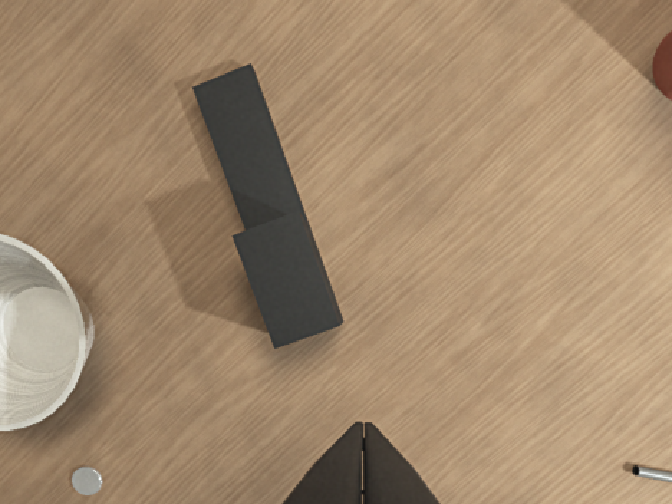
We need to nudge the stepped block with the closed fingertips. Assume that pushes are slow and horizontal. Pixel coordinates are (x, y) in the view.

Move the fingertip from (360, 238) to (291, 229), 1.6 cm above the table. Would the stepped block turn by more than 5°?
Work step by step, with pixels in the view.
In the view, it goes mostly left.
The center of mass is at (282, 250).
The push's line passes above the center of mass.
Pushing left, above the center of mass, turns it counterclockwise.
Answer: Yes
